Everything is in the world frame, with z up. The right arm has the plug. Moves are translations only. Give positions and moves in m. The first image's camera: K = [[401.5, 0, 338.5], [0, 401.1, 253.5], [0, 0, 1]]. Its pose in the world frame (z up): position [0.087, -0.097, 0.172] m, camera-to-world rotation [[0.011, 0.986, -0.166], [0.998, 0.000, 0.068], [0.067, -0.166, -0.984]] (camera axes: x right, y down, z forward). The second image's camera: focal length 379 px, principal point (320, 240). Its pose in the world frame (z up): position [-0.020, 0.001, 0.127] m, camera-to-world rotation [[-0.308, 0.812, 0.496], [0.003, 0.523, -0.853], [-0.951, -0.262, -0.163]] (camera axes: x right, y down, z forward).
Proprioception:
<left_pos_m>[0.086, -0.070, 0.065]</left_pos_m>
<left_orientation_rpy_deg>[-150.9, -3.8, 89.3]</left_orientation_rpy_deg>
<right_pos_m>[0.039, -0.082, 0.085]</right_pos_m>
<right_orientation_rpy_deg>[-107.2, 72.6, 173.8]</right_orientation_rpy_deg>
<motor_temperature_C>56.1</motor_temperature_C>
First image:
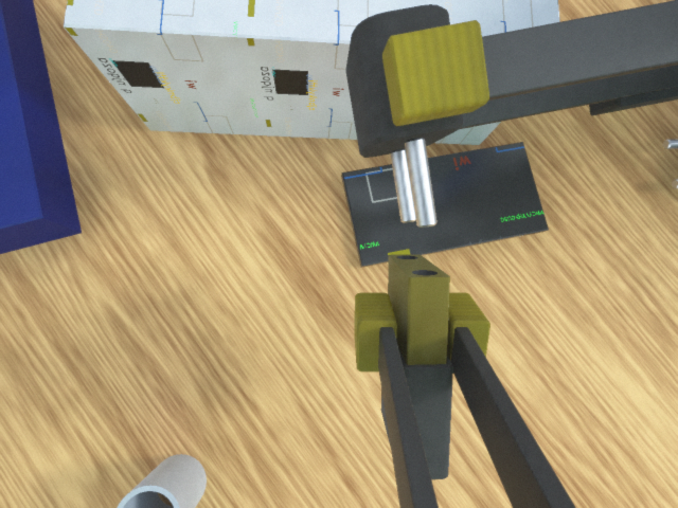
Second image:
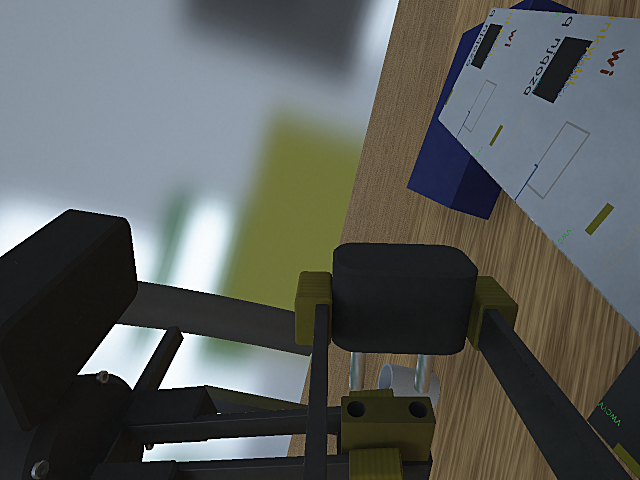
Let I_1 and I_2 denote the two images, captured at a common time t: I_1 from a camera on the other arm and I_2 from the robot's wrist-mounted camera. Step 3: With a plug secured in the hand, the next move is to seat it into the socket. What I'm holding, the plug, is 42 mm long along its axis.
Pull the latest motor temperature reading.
56.1 C

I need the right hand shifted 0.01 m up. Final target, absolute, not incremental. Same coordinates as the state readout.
[0.039, -0.082, 0.095]

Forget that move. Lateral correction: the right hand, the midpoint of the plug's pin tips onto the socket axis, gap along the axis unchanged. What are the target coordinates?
[0.039, -0.082, 0.085]
